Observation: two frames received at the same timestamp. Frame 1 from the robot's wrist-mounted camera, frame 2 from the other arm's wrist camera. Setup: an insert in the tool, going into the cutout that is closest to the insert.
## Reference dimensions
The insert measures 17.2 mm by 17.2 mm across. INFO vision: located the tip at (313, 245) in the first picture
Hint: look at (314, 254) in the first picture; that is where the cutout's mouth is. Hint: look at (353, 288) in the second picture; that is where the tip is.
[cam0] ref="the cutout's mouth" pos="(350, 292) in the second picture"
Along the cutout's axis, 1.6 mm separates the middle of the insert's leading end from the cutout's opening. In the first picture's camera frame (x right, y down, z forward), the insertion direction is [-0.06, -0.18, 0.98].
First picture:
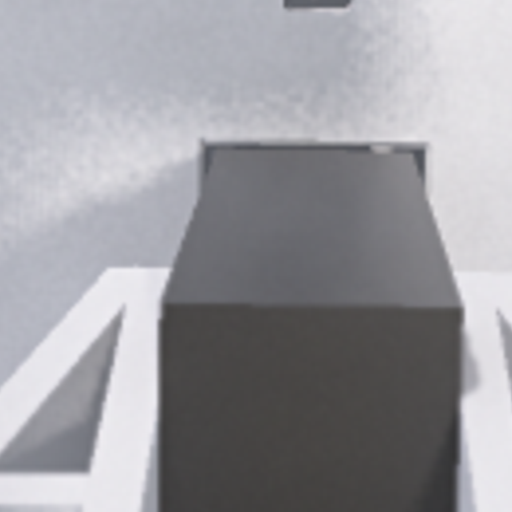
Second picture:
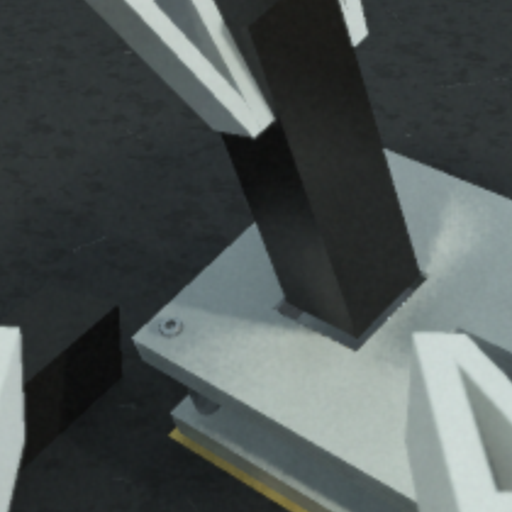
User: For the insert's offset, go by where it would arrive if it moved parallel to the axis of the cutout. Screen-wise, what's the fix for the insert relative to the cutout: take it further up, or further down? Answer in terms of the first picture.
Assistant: Take it further down on the screen.
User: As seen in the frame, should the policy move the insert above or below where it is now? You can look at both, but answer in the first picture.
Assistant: Below
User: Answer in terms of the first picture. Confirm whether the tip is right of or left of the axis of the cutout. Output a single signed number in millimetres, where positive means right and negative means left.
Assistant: 0.0
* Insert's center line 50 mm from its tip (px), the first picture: (311, 381)
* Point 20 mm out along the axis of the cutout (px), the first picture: (313, 300)
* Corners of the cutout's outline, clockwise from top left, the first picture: (205, 144), (425, 148), (420, 361), (204, 359)
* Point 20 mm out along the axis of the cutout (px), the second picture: (322, 211)
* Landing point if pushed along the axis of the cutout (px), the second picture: (355, 294)
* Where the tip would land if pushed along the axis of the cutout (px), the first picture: (313, 242)
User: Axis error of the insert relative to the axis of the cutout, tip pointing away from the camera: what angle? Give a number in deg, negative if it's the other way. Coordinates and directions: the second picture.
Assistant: 0
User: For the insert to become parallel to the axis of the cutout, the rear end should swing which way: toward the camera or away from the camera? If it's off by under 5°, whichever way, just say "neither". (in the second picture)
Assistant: neither
